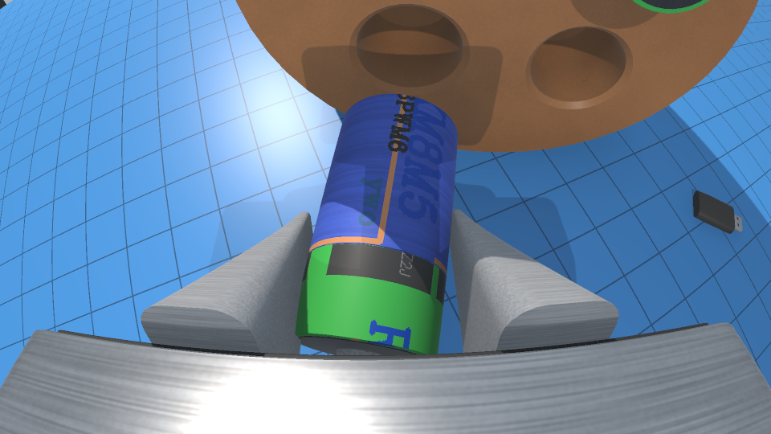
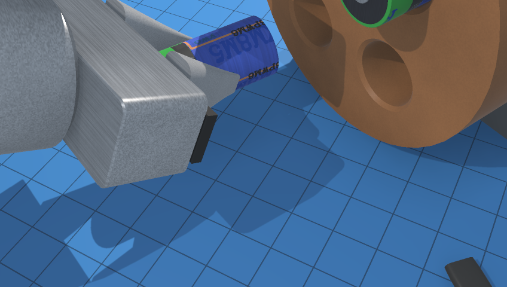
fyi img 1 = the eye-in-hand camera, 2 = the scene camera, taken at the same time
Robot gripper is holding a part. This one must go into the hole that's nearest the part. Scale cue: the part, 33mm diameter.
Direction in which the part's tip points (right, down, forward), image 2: [0.87, -0.40, 0.29]
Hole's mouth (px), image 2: (309, 18)

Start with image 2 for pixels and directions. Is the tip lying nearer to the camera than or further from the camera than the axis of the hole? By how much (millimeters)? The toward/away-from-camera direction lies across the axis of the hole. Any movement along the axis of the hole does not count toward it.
Further, 4.3 mm
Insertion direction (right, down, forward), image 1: [0.07, -0.89, 0.46]

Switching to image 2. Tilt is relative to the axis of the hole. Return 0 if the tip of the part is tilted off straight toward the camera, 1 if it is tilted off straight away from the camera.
0

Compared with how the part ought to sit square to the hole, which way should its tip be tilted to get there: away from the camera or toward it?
Away from the camera
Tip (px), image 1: (399, 133)
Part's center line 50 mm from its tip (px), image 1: (370, 306)
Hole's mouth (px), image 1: (409, 53)
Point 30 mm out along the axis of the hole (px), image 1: (405, 123)
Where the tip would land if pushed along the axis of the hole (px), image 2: (307, 24)
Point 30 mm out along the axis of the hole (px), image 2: (264, 39)
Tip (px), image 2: (263, 45)
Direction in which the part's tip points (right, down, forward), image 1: [0.15, -0.88, 0.45]
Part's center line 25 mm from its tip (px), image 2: (222, 61)
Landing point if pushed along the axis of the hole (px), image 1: (404, 64)
